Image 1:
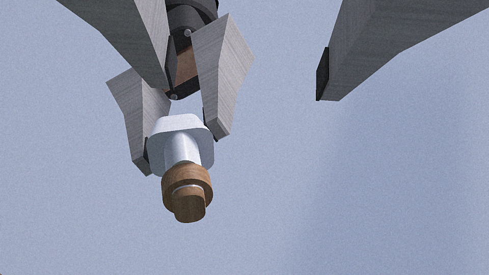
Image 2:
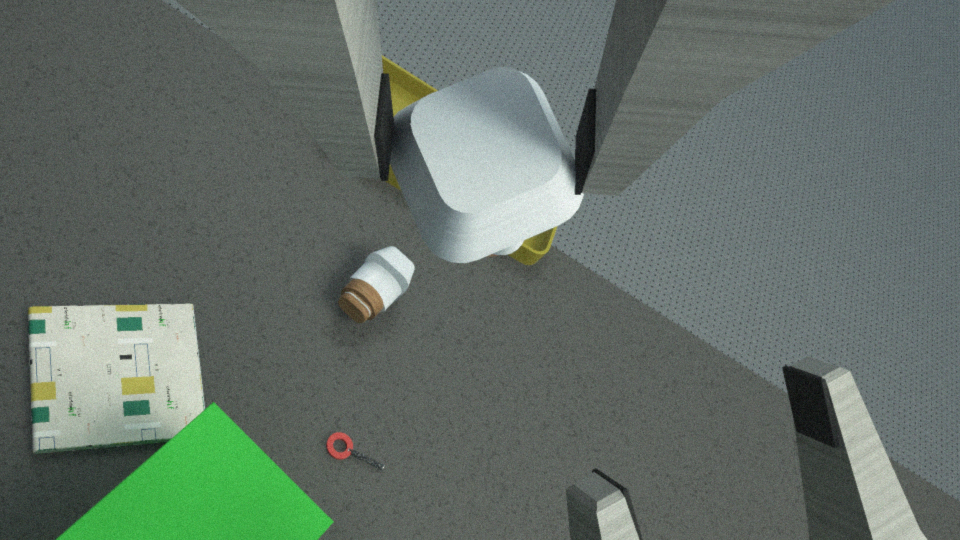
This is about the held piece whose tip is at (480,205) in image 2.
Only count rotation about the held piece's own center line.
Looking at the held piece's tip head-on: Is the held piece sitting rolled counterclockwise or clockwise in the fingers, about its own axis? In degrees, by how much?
Clockwise, 27.6 degrees
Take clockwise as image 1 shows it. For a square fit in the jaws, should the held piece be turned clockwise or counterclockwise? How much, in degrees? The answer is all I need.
Counterclockwise, 27.6 degrees
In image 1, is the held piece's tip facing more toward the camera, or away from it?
Toward
